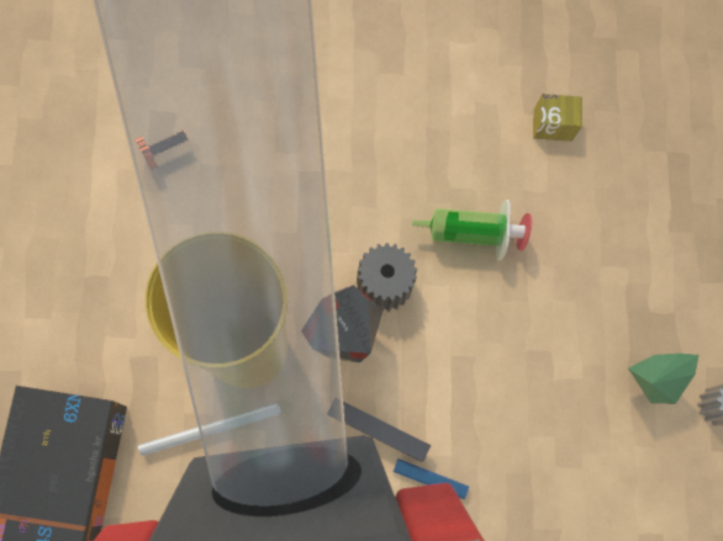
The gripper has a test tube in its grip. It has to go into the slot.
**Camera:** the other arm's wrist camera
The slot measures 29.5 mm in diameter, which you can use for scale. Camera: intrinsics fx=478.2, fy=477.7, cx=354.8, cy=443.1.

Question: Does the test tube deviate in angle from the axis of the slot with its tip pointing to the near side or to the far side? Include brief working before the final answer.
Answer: If it were straight, the test tube would be seen about 66° from end-on
It's seen about 59° from end-on
Its rear end leans 66 - 59 = 7° to the near side, so its tip points to the far side
=> Far side
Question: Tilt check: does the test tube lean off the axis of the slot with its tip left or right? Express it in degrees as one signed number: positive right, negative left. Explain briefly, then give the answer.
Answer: Tip at (280, 469)
50 mm back along its center line: (234, 180)
If it were straight, that would be at (230, 184)
The difference has a component of 5.1 px right
At about 6.7 px/mm, that's 5.1 / 6.7 = 0.8 mm
Its rear end leans asin(0.8 / 50) = 1° that way, so its tip points left
=> -1
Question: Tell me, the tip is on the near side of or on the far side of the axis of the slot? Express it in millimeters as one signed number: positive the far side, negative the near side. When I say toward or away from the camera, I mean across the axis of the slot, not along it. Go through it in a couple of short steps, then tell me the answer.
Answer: Tip at (280, 469), slot at (287, 477)
Gap along the axis ≈ 1.7 mm
Pushed straight in, it lands at (282, 476)
Its miss has a component of 1.3 px to the far side
Scale that way ≈ 2.16 px/mm
Offset = 1.3 / 2.16 = 0.6 mm
=> 0.6
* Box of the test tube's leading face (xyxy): [219, 440, 341, 505]
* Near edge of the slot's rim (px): (294, 513)
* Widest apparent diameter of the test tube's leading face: 123 px
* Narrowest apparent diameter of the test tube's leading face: 63 px
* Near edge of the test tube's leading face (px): (286, 503)
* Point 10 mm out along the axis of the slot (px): (279, 430)
